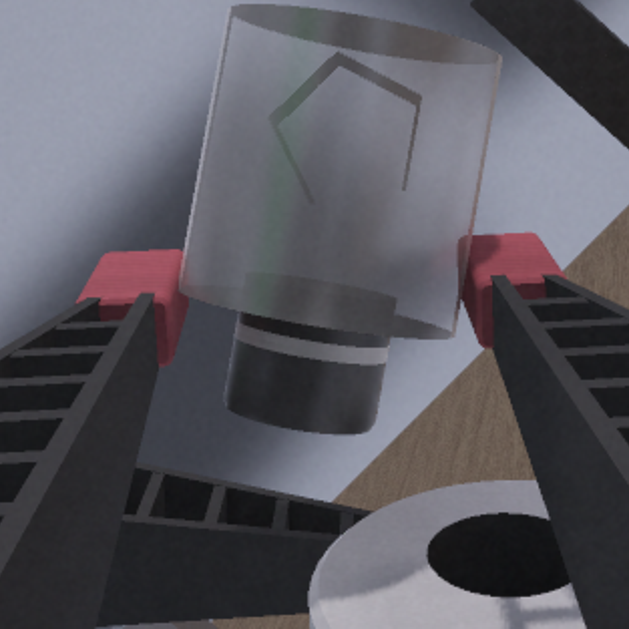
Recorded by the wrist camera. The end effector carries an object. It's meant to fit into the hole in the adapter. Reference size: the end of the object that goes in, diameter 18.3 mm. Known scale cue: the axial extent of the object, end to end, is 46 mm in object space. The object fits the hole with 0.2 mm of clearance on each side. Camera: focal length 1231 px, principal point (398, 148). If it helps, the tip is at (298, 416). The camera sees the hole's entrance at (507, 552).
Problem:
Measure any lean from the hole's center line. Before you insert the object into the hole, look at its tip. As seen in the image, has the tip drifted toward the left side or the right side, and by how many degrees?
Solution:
The left side, 12 degrees

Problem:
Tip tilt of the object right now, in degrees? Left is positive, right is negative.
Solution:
+12°

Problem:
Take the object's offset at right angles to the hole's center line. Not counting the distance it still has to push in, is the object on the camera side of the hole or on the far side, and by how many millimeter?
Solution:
On the far side, 6.8 mm.

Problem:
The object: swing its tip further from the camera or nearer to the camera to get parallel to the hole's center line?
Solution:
Further

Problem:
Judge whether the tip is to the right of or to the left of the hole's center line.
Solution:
Left

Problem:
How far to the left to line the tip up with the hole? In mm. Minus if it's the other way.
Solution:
-23.9

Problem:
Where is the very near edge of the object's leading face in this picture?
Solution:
(296, 430)

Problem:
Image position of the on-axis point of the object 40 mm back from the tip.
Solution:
(357, 84)

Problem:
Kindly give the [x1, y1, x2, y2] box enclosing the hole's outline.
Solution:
[427, 512, 588, 597]

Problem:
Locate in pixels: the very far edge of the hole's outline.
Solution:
(499, 512)

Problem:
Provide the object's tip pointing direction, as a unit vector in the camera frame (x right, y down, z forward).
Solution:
[-0.17, 0.98, -0.04]

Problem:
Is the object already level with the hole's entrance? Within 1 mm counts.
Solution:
No

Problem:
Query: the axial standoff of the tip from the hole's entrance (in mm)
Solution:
14.7 mm

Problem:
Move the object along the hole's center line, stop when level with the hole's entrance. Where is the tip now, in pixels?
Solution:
(304, 529)

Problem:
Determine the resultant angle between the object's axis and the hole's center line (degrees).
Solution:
18 degrees
